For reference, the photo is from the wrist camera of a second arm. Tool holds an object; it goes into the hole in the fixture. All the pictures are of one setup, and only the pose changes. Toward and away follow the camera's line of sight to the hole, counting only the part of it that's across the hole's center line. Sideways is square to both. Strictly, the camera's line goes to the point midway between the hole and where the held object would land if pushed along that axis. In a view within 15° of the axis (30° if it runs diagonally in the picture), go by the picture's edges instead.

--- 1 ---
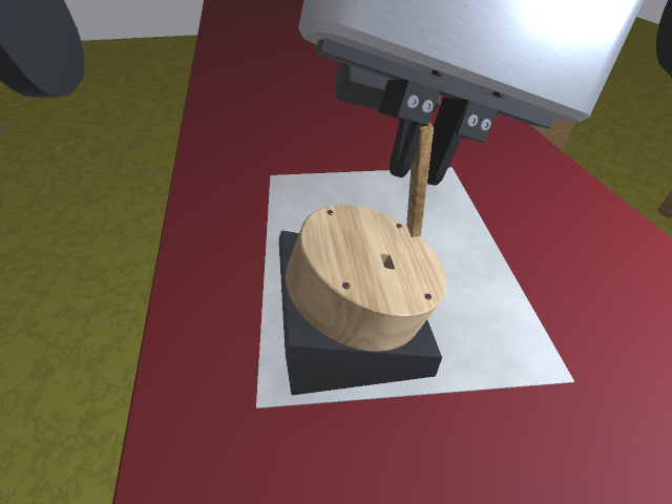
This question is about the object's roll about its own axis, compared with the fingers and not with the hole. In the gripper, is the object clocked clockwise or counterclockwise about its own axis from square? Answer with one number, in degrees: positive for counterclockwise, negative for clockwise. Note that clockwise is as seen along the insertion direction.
0
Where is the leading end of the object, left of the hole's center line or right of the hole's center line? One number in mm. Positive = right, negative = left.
4.3
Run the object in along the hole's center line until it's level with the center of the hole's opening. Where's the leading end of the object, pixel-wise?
(394, 262)

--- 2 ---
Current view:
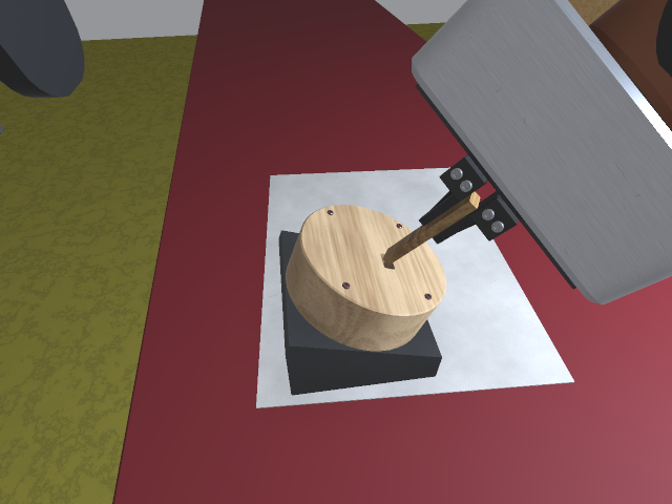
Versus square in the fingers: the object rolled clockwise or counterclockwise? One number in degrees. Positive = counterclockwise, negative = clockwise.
15
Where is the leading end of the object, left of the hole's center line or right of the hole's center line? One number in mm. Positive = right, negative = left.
-1.0
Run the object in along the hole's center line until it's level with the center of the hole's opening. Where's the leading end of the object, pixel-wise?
(387, 258)

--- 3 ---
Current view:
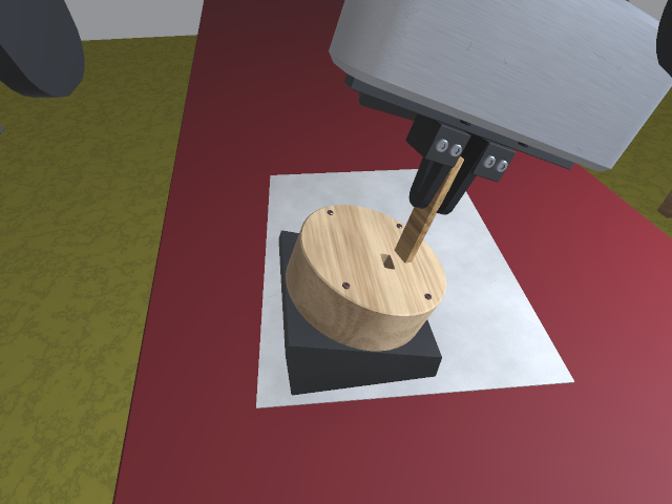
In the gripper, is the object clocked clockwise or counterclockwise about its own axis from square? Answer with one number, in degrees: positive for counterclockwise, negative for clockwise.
20
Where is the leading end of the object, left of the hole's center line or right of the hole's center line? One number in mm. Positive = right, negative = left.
6.8
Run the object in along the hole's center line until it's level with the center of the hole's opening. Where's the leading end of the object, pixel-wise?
(392, 273)

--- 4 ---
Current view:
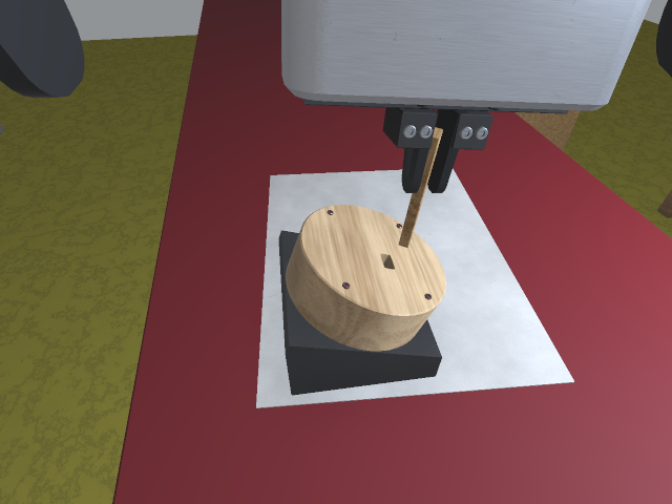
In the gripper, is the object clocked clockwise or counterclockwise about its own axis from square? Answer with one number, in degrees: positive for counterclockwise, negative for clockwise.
-28
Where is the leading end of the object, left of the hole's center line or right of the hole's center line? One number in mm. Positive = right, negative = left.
3.1
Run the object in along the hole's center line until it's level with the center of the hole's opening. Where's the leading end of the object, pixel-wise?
(389, 266)

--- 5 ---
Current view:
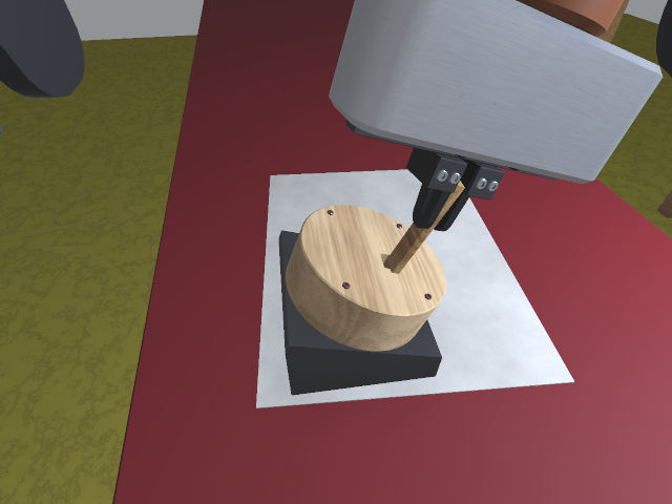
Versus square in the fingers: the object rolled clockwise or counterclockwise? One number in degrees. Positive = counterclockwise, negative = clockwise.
-3
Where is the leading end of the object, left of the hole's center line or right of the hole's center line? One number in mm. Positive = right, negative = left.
4.8
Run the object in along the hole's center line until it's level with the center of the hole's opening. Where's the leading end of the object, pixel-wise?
(392, 267)

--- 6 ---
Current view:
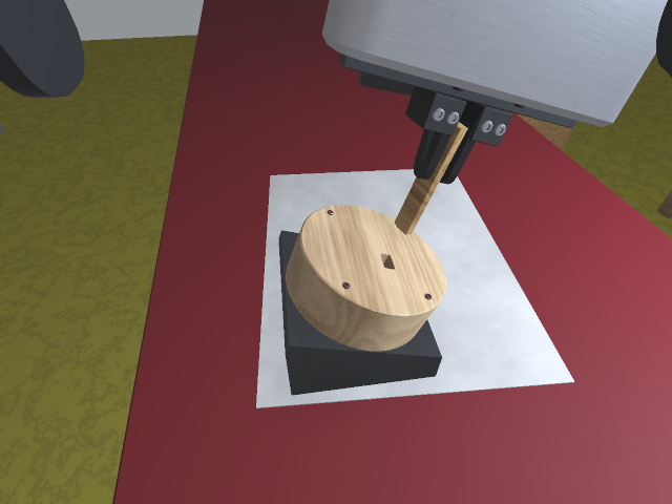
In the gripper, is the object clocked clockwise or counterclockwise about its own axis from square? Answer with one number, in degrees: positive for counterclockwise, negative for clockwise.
24
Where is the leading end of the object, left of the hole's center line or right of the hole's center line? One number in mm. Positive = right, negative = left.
-2.1
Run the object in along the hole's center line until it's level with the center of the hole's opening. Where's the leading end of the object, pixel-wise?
(386, 257)

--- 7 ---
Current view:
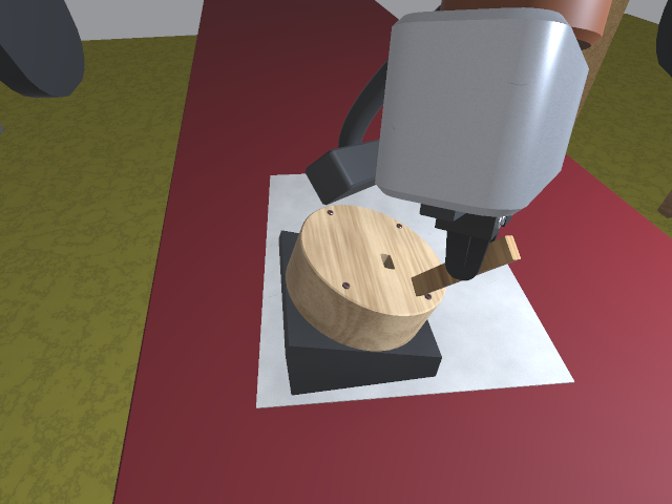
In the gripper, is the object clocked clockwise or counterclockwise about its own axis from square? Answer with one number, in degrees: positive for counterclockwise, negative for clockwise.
-20
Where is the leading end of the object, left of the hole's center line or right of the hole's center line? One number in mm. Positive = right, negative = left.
24.8
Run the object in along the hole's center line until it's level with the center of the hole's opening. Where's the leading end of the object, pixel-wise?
(414, 289)

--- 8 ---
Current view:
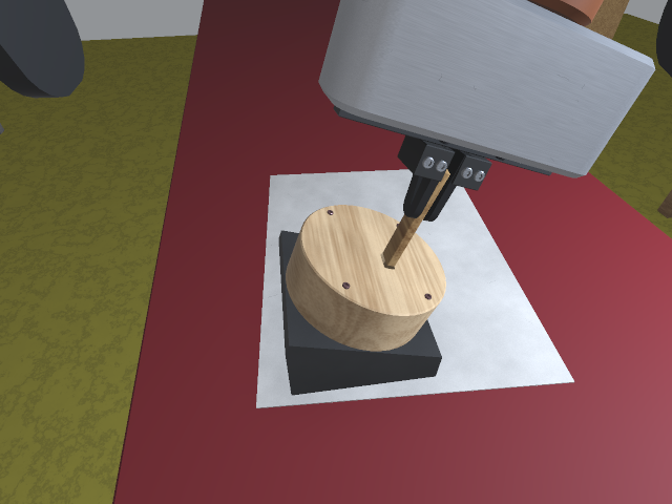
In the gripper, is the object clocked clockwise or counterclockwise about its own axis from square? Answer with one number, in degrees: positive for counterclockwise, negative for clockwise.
0
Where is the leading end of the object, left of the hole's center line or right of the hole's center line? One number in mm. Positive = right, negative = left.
0.0
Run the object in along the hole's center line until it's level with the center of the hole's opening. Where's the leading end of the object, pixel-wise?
(387, 261)
